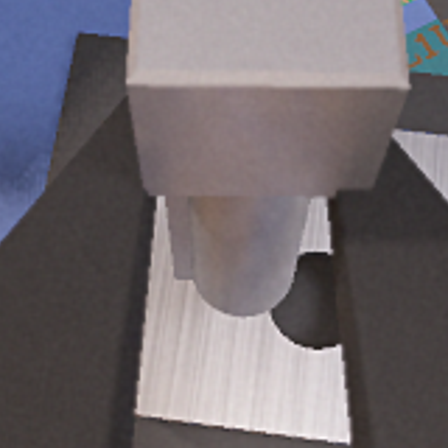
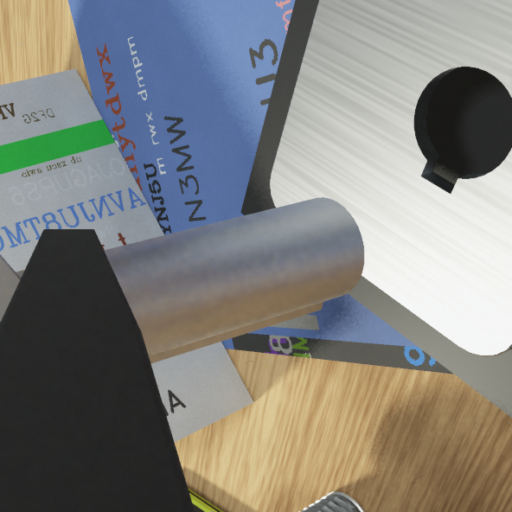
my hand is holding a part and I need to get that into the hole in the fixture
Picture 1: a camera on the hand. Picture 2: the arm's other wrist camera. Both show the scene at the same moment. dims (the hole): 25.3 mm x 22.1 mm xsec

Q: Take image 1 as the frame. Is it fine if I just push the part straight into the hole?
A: No. Swing the part's tail end 6° toward the bottom of the picture, pivoting on its tip. Twist it 7° clockwise, as seen from its tail end. Move the part 0.0166 m to the right. Then guide it straight in.
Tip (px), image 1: (242, 267)
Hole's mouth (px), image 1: (317, 299)
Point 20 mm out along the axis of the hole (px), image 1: (324, 280)
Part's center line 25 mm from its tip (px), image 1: (246, 218)
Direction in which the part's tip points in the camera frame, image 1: [-0.02, 0.44, 0.90]
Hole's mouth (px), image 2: (462, 124)
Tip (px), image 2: (326, 247)
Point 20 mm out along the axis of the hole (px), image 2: (396, 146)
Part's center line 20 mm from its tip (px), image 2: (242, 271)
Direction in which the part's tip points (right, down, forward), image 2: [0.89, -0.25, 0.38]
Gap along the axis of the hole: 0.0352 m
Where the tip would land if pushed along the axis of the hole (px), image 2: (442, 200)
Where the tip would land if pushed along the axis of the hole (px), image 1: (242, 302)
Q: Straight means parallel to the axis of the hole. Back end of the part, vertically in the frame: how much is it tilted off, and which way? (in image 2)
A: 5°, up
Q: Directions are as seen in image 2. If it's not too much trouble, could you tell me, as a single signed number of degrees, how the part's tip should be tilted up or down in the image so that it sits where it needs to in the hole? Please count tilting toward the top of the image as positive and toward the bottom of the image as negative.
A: +5°
